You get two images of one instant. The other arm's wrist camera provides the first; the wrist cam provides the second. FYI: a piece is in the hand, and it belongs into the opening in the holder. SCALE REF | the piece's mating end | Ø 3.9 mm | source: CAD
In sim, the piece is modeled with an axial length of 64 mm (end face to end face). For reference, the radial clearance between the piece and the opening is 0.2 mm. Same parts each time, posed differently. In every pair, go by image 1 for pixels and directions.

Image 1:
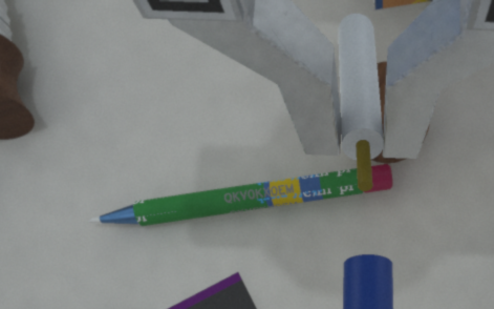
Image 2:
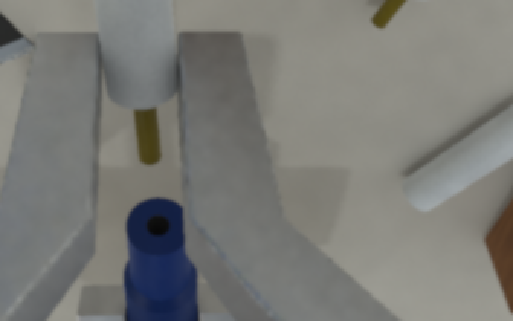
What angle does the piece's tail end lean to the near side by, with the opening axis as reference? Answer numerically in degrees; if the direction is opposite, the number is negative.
-9
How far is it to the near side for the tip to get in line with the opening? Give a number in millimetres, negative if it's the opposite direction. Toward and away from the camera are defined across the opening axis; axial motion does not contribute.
-1.2
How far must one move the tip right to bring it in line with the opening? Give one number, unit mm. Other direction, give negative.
0.7

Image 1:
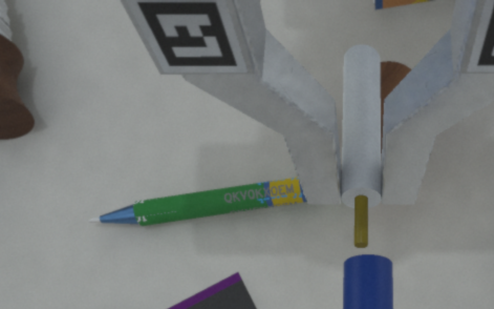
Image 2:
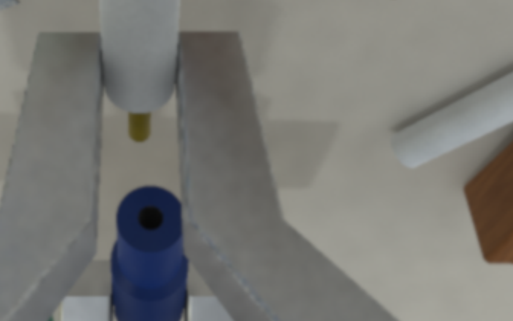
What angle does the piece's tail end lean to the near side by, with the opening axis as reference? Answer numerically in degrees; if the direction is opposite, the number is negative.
0
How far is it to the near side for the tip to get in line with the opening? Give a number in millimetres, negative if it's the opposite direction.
10.6
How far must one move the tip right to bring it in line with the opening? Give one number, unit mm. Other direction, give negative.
1.9

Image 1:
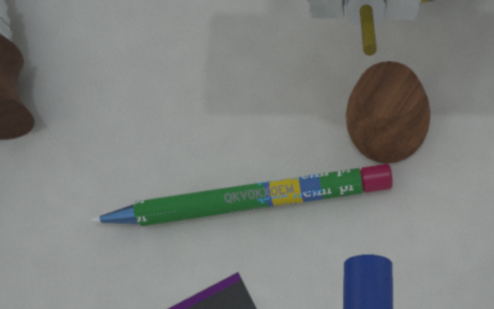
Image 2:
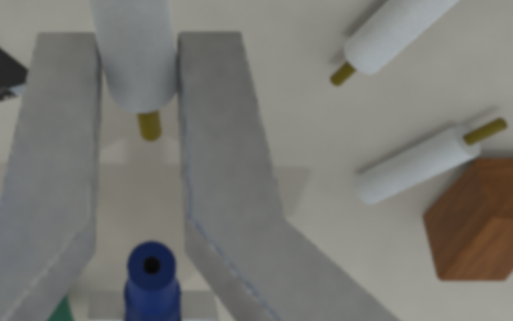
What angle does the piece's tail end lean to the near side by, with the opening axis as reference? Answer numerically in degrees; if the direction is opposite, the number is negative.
0
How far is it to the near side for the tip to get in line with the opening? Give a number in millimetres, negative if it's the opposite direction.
-3.1
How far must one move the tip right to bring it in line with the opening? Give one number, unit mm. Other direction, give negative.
-0.5

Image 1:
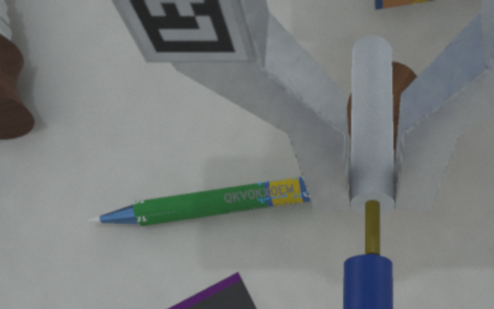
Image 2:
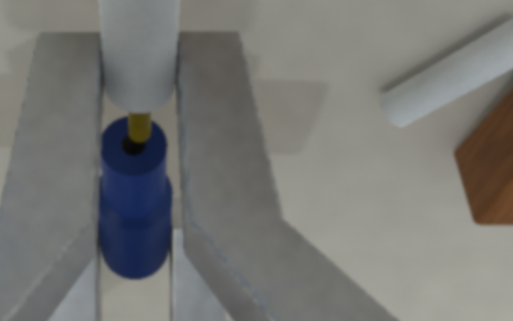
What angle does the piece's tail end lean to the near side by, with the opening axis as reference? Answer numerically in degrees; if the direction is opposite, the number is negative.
0
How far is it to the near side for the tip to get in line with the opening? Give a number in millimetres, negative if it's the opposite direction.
0.6
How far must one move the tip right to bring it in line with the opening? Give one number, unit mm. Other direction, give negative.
-1.1
